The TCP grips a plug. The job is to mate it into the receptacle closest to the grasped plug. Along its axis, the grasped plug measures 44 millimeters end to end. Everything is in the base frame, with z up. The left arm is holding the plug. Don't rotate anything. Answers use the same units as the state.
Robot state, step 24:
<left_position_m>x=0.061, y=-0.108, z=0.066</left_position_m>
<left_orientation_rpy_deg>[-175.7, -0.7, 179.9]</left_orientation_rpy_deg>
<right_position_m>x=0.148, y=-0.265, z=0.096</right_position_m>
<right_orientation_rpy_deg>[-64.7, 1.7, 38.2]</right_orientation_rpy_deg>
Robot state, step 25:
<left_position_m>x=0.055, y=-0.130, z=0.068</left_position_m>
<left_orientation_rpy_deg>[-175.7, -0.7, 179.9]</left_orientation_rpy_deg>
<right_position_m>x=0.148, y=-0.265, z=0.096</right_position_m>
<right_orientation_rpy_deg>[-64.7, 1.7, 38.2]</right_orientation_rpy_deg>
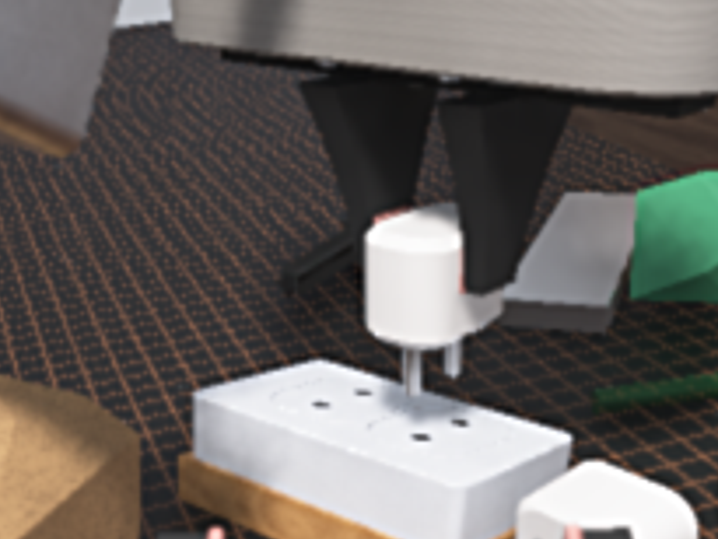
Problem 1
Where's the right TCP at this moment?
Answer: x=0.148, y=-0.265, z=0.096
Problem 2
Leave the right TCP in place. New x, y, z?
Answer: x=0.148, y=-0.265, z=0.096
